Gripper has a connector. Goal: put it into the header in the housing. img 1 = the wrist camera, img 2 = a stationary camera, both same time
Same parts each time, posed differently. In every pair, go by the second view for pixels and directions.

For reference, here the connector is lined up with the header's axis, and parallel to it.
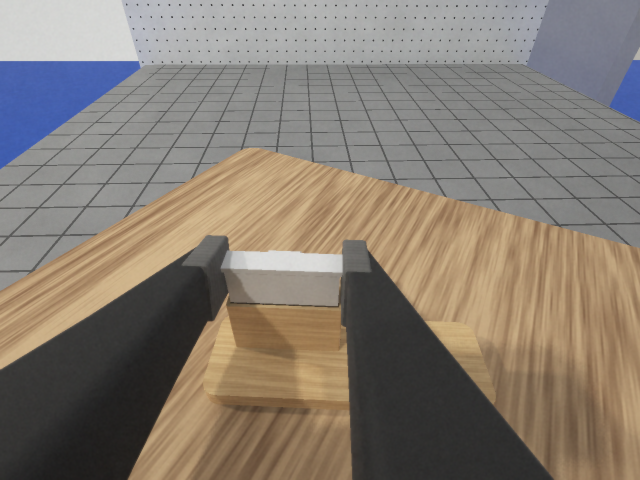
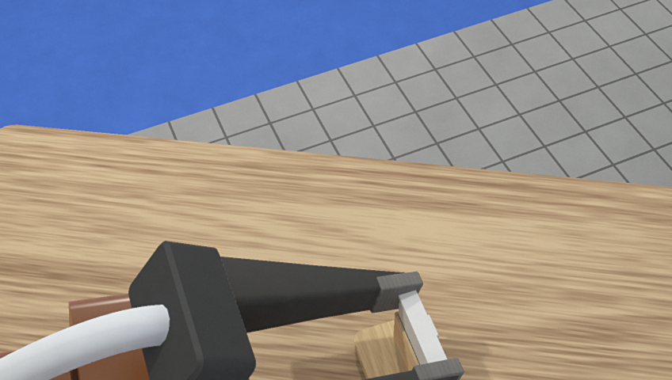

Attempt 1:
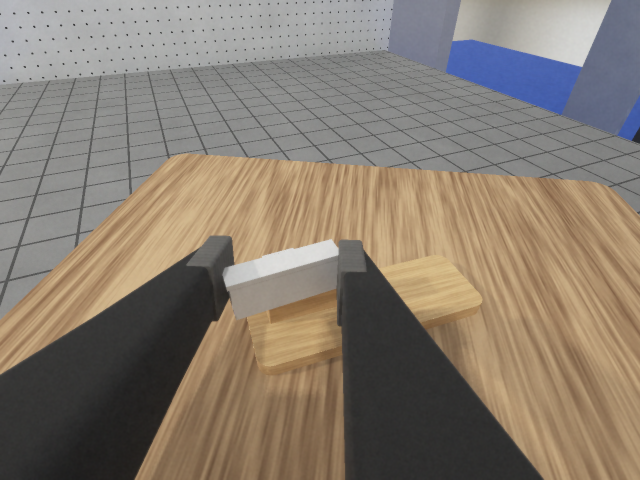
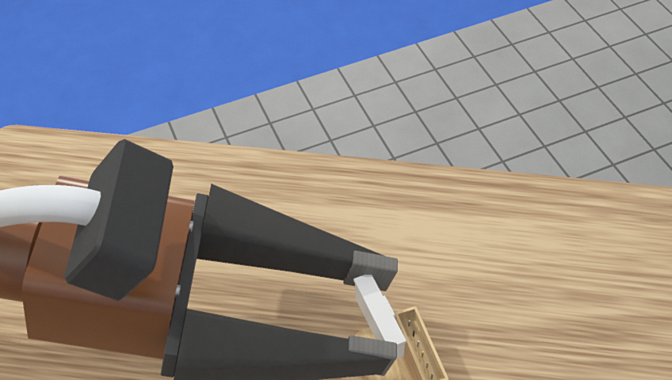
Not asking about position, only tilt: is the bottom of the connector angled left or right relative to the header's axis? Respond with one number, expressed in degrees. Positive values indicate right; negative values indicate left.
0.0
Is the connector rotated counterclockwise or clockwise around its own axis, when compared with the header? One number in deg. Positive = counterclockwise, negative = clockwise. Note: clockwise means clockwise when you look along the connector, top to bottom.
4.5
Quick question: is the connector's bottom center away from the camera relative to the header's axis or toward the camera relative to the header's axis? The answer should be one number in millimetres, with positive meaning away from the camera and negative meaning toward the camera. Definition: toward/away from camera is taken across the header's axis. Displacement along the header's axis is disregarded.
7.0
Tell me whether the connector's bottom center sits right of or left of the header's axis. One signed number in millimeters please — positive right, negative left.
-21.2
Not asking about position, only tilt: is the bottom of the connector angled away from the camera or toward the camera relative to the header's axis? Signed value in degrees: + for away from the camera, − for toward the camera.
0.0
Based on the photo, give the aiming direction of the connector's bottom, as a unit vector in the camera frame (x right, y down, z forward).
[0.03, 0.61, 0.79]
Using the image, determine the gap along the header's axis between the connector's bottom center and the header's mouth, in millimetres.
2.1 mm

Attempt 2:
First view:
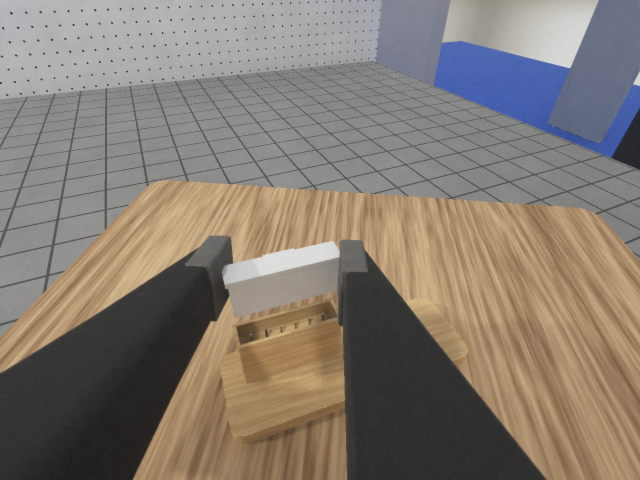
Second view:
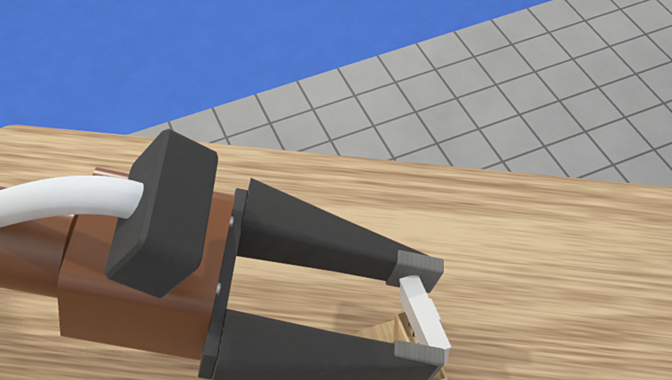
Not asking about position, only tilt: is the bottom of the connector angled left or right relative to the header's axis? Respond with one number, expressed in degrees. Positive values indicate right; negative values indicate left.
0.1
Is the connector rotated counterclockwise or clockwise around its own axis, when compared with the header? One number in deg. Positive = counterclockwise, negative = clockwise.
0.0
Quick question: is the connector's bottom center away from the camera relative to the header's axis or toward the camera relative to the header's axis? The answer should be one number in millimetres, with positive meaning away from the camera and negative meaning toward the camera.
0.1
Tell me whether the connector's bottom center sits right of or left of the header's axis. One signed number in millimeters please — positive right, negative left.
-0.1
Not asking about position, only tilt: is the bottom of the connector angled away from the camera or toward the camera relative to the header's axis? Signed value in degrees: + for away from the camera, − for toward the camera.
-0.1
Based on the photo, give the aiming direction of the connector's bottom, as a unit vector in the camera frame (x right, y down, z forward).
[0.03, 0.62, 0.79]
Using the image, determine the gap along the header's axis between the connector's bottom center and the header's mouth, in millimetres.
15.1 mm

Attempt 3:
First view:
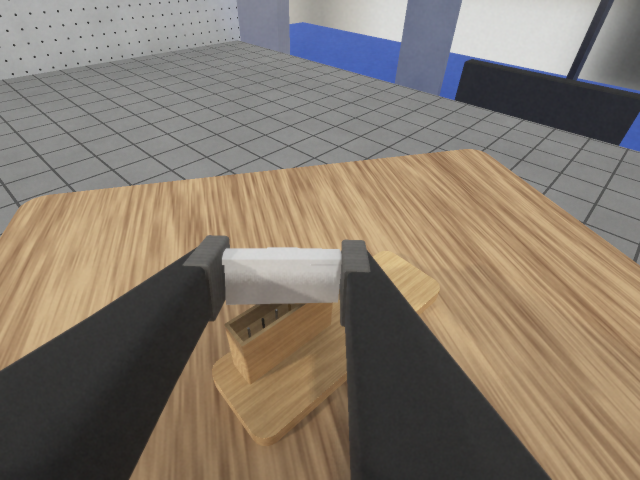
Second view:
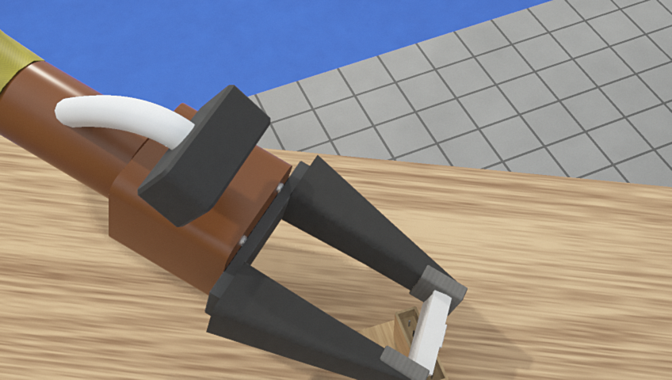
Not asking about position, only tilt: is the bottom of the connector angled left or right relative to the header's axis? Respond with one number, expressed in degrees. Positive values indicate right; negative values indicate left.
-17.4
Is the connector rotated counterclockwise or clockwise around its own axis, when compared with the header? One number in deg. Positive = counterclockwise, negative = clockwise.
-34.7
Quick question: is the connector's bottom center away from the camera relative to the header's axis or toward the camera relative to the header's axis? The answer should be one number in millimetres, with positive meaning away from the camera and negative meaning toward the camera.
-0.1
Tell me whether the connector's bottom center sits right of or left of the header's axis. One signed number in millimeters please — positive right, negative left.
-0.1
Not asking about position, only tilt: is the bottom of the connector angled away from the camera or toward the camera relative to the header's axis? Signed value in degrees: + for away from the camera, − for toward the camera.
6.9
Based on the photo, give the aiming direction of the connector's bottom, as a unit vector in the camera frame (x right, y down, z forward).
[-0.25, 0.46, 0.85]
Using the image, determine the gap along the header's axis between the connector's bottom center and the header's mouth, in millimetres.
3.1 mm

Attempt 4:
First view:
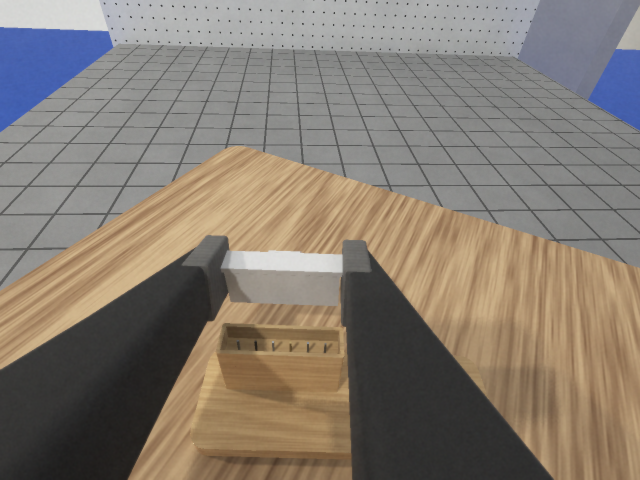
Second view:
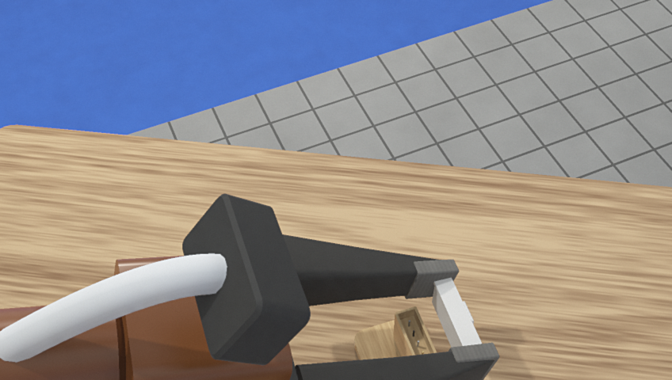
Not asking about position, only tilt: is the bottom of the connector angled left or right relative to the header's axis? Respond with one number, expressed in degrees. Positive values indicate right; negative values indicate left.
-1.3
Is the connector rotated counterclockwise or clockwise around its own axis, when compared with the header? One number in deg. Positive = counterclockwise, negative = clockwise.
-2.0
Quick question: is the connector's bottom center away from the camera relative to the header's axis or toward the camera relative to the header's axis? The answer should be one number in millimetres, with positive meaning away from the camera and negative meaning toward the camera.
8.8
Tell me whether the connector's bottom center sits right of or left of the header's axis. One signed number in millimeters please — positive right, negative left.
14.9
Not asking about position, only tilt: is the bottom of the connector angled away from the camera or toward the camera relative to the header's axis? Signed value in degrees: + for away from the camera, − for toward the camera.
-3.5
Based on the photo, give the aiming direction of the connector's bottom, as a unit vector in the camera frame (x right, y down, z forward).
[-0.01, 0.66, 0.75]
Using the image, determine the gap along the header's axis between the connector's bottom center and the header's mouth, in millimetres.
2.0 mm

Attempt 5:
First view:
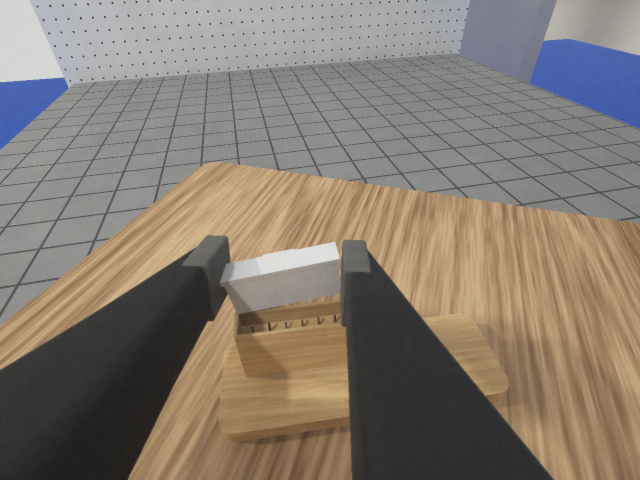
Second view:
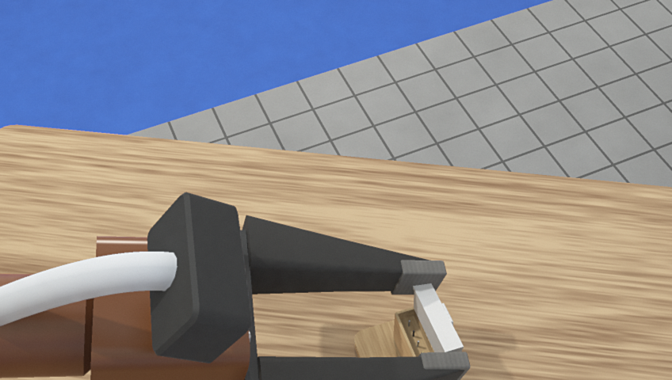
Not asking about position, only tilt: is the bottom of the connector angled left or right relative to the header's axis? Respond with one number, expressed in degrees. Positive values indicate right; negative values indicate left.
3.4
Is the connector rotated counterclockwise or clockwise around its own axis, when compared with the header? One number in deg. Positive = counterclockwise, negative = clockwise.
-0.6
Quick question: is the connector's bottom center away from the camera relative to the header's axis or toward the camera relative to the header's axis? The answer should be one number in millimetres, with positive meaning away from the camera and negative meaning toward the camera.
4.5
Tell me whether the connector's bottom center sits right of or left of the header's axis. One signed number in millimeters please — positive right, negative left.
6.9
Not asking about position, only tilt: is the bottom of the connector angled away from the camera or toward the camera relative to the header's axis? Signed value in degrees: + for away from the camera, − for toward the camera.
-6.8
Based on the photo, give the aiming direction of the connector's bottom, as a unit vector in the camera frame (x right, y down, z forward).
[0.06, 0.71, 0.70]
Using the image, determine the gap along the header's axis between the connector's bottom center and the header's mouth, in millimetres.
2.7 mm
